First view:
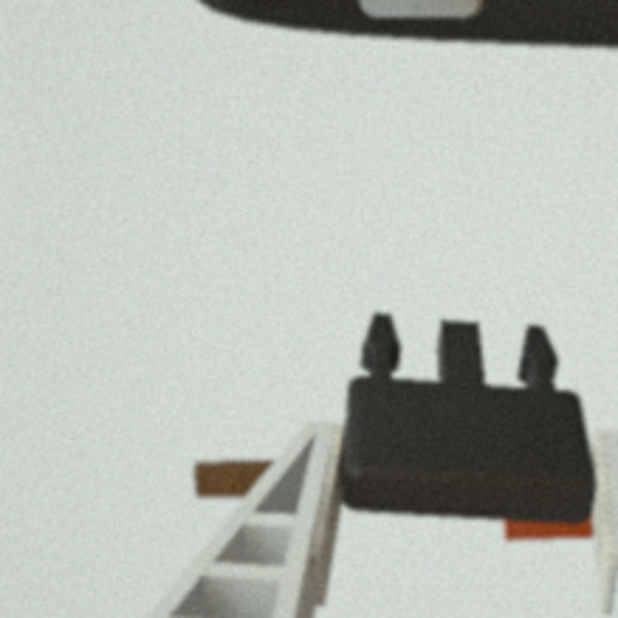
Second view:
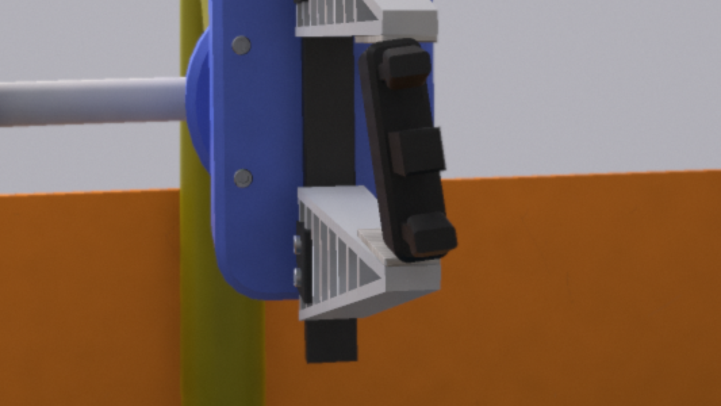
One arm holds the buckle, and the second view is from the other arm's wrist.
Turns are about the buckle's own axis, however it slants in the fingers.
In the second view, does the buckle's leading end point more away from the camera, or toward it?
toward
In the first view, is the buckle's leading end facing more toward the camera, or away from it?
away
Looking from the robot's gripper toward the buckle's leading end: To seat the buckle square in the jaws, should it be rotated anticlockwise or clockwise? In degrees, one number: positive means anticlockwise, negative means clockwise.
7
